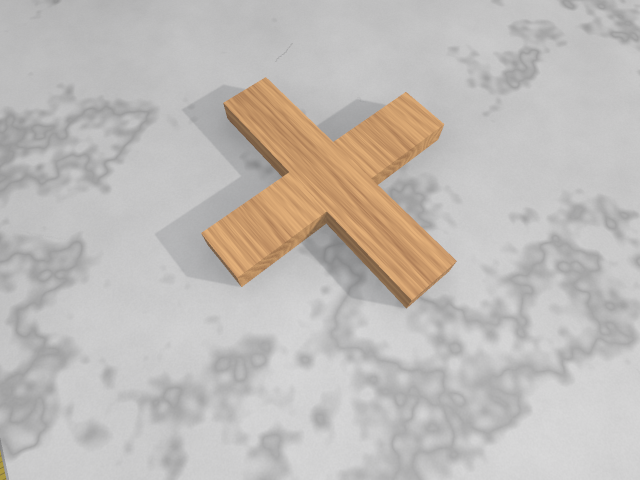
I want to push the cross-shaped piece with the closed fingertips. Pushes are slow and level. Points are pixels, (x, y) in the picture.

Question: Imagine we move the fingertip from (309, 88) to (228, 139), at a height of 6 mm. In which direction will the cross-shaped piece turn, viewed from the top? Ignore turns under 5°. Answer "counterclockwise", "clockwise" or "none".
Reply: counterclockwise
